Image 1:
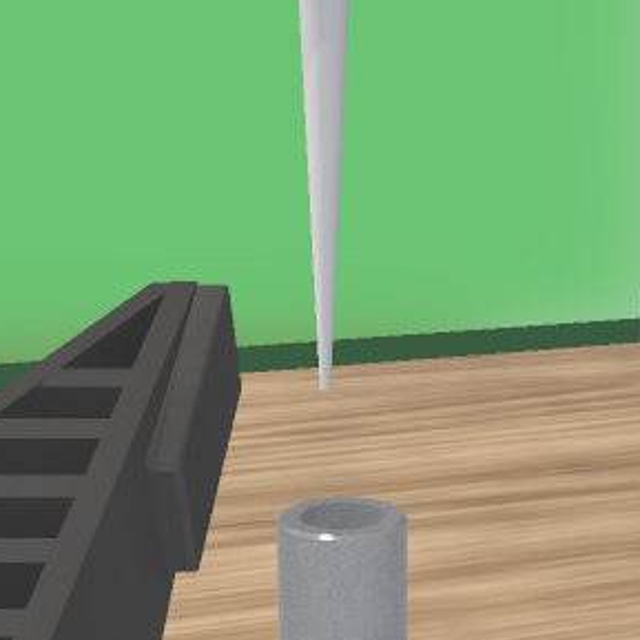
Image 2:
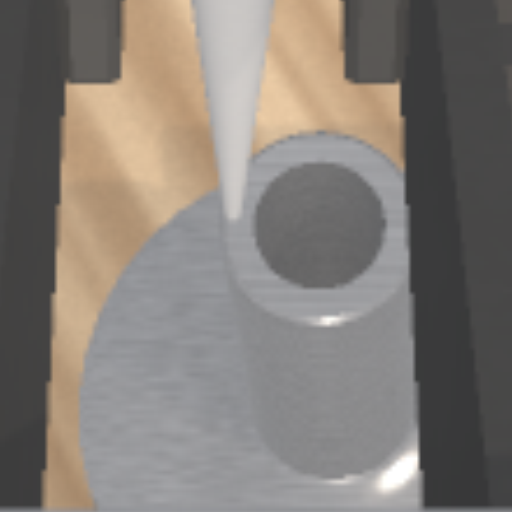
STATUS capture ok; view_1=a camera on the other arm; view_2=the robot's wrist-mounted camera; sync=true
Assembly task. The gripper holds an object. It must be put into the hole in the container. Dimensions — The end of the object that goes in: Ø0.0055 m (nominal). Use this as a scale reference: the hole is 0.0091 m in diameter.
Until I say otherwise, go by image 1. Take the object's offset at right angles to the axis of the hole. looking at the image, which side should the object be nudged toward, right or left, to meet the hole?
right

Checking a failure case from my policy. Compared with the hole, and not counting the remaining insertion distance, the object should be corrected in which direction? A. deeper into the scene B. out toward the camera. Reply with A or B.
B

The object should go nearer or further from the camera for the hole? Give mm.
Nearer, 6 mm.

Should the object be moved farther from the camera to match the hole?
No

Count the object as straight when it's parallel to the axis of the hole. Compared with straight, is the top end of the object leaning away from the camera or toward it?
Toward

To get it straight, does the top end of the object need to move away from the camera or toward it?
Away

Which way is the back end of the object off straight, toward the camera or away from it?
Toward the camera, by 3°.
